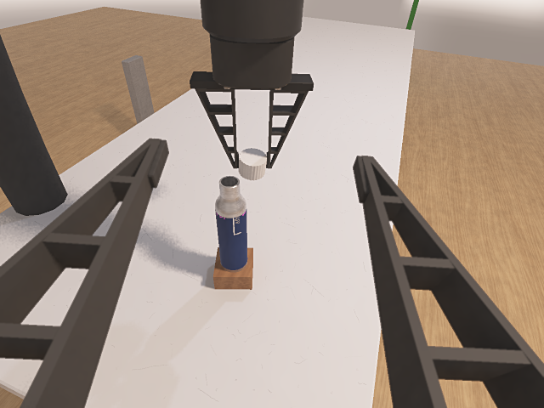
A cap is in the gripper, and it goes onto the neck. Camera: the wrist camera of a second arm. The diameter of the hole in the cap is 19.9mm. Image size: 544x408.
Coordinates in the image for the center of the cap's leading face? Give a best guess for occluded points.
(251, 171)

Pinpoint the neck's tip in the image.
(229, 181)

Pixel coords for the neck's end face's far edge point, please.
(229, 175)

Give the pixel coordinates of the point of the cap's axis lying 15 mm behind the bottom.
(253, 158)

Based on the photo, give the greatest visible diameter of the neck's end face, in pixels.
21 px

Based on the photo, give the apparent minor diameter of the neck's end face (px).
12 px

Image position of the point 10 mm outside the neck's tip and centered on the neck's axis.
(228, 172)

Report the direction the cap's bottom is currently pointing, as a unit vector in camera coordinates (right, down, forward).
[-0.13, 0.67, 0.73]

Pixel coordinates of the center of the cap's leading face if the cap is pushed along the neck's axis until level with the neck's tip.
(251, 179)

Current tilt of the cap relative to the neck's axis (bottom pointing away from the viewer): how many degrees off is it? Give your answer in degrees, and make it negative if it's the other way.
8

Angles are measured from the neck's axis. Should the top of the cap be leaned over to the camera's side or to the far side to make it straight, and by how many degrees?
To the far side, 8 degrees.
